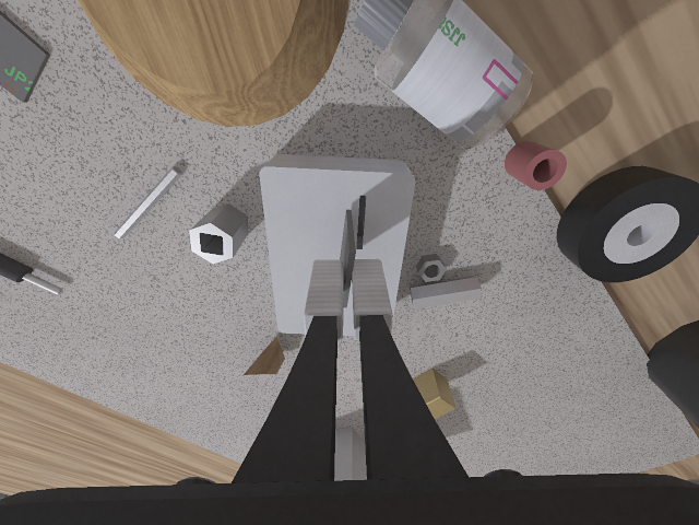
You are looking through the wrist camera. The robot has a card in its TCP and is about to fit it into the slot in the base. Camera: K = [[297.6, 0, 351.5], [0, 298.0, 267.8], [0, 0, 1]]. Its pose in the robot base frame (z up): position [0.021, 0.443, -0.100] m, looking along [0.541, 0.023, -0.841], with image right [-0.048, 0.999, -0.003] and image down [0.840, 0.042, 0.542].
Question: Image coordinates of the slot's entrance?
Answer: (361, 223)
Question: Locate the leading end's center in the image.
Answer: (345, 235)
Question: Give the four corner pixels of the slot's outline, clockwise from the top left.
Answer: (359, 195), (366, 195), (362, 249), (356, 249)
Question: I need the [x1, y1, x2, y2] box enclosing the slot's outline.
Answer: [356, 195, 366, 249]
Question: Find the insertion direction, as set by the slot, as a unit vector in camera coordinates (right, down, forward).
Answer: [0.00, -0.54, 0.84]
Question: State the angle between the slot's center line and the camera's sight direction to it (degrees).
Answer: 24 deg
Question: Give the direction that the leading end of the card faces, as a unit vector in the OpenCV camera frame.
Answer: [-0.05, -0.59, 0.81]
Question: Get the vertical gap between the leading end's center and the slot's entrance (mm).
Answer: 1 mm
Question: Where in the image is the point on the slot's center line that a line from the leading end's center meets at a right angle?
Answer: (361, 225)
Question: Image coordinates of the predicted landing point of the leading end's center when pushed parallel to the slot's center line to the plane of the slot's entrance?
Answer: (345, 233)
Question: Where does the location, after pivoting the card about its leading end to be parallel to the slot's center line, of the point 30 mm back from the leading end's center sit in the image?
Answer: (343, 274)
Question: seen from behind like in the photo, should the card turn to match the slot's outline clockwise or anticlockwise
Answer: anticlockwise
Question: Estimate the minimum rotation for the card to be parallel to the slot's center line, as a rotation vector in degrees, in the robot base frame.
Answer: [3, -3, 0]
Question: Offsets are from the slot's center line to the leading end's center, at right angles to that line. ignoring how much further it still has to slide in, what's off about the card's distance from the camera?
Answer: it's too far
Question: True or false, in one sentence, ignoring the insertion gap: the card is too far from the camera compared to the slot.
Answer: True, it is too far from the camera.
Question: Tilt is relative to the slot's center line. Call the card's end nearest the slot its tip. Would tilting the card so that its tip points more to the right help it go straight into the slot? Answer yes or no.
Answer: yes
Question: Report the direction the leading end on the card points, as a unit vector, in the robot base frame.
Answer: [-0.05, -0.05, -1.00]
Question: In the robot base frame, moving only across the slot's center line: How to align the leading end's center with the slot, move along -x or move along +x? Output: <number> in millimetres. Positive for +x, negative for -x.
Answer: -5
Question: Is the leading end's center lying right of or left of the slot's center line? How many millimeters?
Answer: left, 7 mm
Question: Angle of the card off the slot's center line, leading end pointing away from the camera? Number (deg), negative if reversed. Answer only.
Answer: -3
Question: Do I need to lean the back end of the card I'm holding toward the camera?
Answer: Yes.
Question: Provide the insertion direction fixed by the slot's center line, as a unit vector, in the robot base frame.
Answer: [0.00, 0.00, -1.00]
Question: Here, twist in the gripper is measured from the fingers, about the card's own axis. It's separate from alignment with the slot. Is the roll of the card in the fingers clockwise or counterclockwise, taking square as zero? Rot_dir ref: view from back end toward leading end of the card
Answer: clockwise
